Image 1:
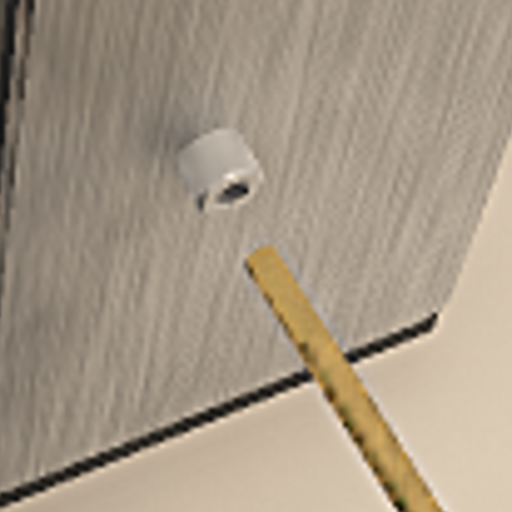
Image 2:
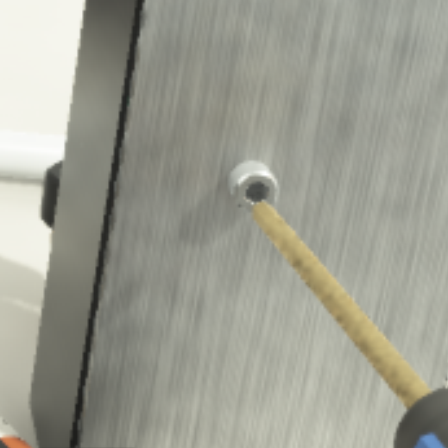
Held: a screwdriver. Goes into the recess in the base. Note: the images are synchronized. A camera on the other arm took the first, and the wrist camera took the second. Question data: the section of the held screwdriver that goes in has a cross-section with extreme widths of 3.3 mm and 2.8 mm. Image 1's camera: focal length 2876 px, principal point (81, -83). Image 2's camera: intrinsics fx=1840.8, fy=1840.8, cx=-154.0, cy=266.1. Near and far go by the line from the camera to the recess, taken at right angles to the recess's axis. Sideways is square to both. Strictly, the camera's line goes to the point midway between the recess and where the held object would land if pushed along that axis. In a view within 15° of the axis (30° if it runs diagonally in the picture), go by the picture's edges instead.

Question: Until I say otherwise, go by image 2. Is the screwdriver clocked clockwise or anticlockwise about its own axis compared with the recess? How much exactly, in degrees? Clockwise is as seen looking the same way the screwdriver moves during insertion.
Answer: Can't tell exactly from this view: probably between 19 degrees clockwise and 12 degrees anticlockwise. I'd look again from closer, or from another side.
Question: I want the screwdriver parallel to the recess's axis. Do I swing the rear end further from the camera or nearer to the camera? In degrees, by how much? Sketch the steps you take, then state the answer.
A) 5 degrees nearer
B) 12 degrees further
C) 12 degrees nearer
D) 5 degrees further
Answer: If it were straight, the screwdriver would be seen about 25° from end-on
It's seen about 20° from end-on
Its rear end leans 25 - 20 = 5° nearer to the camera, so its tip points further from the camera
Answer: D
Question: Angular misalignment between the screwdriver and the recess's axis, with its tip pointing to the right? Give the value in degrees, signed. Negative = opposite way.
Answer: -3
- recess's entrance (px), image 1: (232, 194)
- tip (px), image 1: (259, 256)
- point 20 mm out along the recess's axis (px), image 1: (340, 378)
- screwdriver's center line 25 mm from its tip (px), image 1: (401, 481)
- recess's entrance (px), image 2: (256, 192)
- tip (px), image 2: (261, 211)
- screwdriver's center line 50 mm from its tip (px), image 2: (354, 322)
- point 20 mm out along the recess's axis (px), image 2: (286, 243)
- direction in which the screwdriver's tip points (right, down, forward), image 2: [-0.01, -0.30, 0.95]
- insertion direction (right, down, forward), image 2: [-0.01, -0.39, 0.92]
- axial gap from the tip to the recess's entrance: 6.3 mm
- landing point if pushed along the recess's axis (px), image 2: (252, 196)
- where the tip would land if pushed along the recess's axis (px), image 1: (226, 199)
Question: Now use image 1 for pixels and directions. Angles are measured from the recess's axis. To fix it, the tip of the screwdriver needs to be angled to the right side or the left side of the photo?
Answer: It needs to be angled to the right side.
